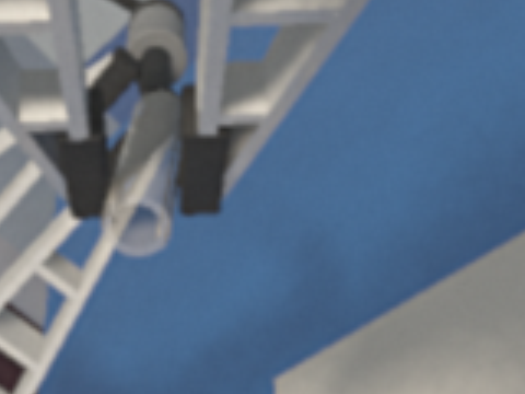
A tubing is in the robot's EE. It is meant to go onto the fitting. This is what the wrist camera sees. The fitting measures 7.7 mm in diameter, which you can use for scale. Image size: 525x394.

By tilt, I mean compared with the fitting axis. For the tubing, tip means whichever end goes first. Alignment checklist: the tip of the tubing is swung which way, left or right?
right
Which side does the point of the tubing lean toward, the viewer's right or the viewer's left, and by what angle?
The viewer's right, 5°
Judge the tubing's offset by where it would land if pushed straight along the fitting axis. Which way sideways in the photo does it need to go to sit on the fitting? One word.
left
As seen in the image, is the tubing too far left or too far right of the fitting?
Too far right
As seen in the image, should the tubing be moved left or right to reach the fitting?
Left
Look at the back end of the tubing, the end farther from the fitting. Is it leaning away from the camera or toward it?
Away
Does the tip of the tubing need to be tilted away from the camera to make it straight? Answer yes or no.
yes
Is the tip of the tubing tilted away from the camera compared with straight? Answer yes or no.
no
